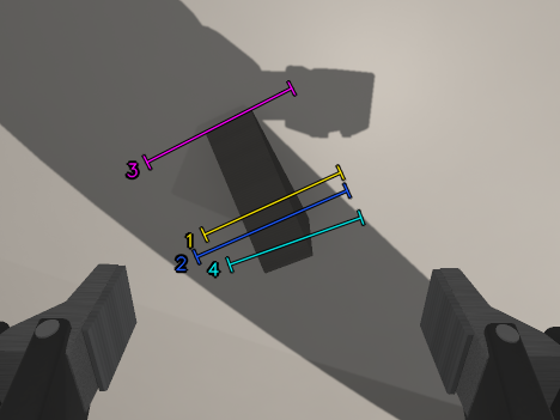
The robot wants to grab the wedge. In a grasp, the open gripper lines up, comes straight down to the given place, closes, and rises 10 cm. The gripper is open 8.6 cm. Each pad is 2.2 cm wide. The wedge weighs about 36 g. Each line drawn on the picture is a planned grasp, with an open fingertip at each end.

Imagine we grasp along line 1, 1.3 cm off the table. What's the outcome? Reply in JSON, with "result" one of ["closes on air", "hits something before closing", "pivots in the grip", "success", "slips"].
{"result": "success"}
